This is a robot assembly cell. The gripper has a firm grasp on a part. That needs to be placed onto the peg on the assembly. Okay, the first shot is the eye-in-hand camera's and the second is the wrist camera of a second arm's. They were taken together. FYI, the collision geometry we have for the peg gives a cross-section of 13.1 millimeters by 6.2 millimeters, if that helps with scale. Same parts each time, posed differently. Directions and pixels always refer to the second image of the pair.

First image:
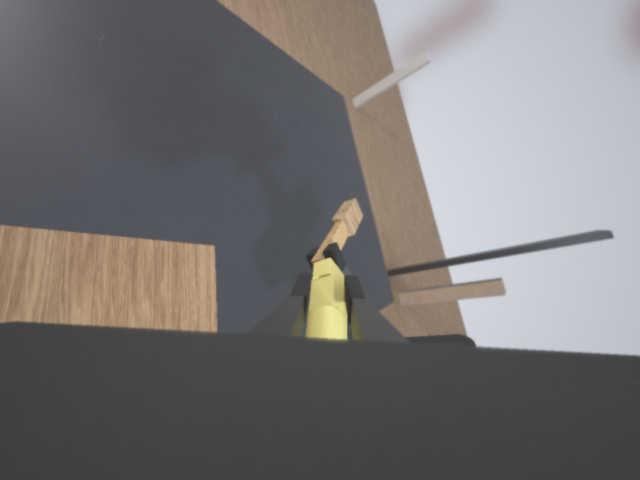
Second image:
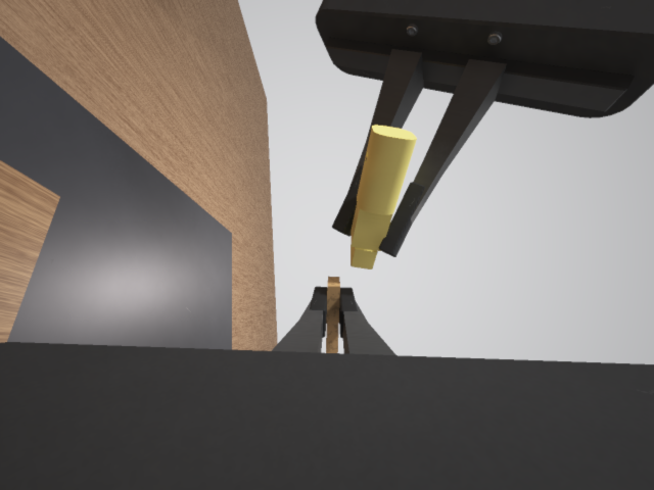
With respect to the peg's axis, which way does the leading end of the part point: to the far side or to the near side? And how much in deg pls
19° to the far side
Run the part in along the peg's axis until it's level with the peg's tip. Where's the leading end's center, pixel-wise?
(359, 278)
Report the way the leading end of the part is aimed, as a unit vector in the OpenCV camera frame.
[-0.14, 0.82, 0.56]
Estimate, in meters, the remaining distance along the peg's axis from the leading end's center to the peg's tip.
0.0114 m

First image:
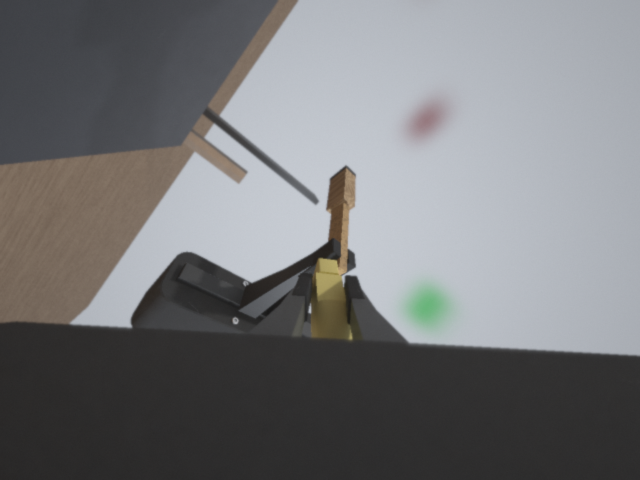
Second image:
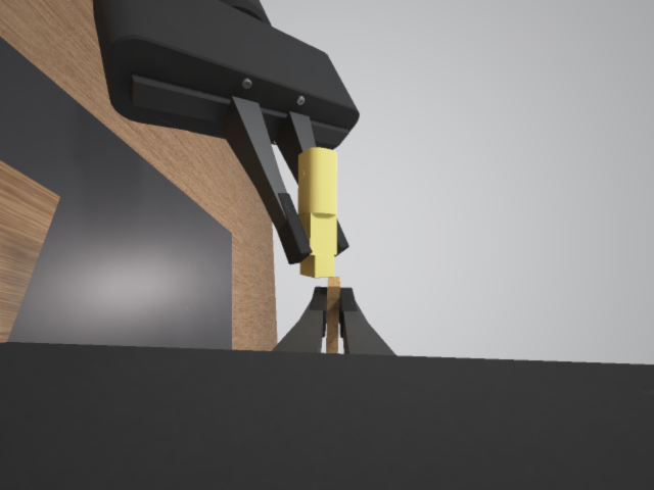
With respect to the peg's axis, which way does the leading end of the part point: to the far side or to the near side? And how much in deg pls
15° to the near side
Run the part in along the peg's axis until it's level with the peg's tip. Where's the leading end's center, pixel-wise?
(316, 280)
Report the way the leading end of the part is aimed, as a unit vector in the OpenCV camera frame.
[-0.01, 1.00, -0.01]
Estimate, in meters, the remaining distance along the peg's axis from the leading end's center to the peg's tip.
0.0026 m

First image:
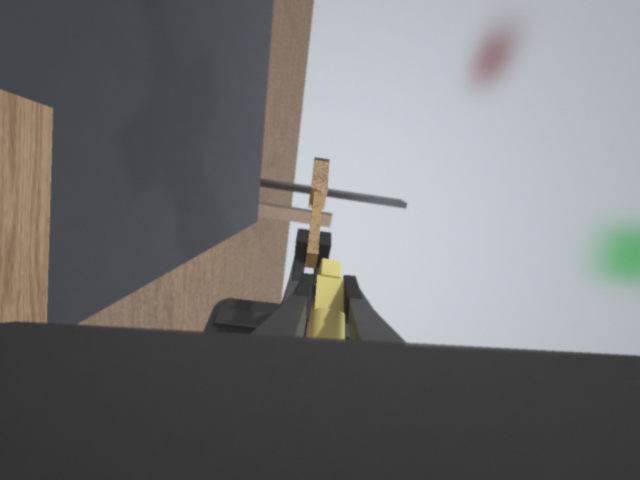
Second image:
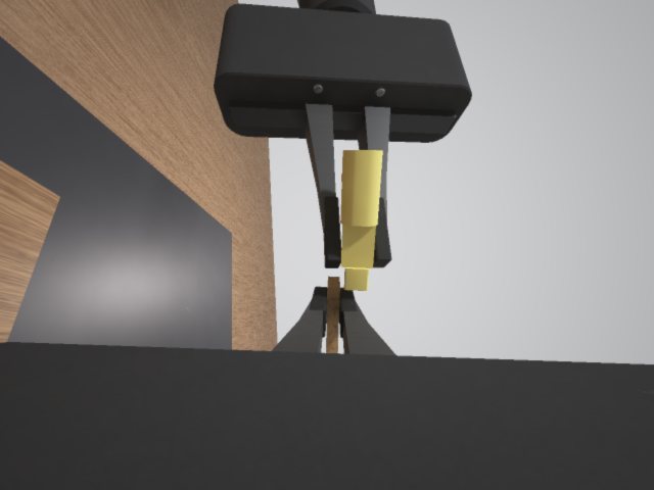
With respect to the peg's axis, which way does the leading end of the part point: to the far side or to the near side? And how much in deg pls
2° to the far side
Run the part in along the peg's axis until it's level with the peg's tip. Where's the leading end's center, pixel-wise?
(355, 284)
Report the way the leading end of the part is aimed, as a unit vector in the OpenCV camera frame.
[-0.02, 0.96, 0.29]
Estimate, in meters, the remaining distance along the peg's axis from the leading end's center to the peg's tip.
0.0010 m
